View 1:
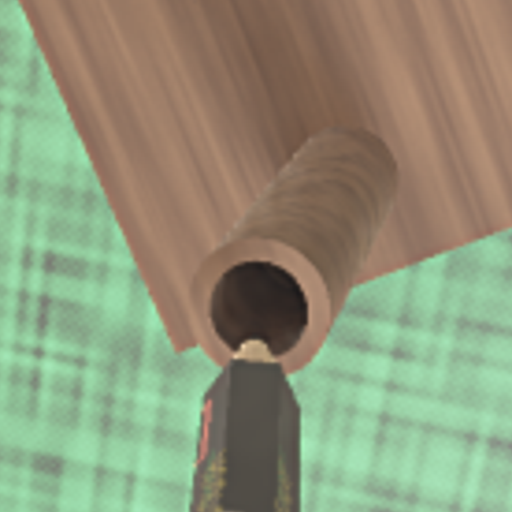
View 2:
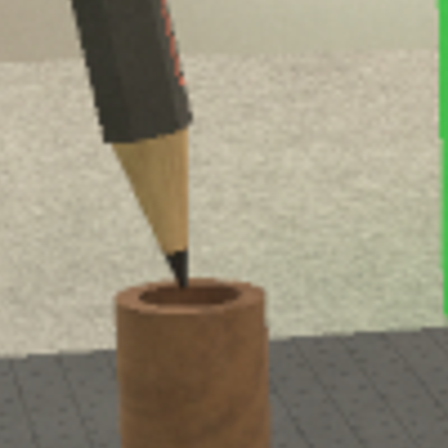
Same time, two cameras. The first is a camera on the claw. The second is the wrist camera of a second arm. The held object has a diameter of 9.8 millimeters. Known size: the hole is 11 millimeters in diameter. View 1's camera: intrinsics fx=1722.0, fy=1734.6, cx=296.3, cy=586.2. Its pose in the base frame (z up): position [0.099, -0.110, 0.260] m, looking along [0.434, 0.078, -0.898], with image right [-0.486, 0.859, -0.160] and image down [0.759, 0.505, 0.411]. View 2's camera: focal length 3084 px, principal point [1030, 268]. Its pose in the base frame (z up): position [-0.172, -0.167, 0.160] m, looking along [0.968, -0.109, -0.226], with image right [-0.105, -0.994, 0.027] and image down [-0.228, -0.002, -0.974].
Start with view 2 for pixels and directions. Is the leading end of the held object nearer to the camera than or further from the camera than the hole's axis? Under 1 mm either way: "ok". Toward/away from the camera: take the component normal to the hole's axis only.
Further
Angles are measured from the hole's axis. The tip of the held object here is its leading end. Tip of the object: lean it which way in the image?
Left
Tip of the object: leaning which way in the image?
Right
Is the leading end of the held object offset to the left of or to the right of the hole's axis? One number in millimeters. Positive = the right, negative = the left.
-1
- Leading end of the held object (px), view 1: [255, 337]
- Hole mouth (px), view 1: [258, 310]
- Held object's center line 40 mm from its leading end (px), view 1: [245, 499]
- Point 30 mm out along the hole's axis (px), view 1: [201, 397]
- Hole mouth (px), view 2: [190, 295]
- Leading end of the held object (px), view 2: [184, 287]
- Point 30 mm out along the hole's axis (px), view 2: [181, 19]
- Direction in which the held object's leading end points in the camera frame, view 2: [0.15, 0.96, 0.25]
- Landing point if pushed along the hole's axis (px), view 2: [184, 289]
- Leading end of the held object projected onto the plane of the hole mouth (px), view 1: [255, 337]
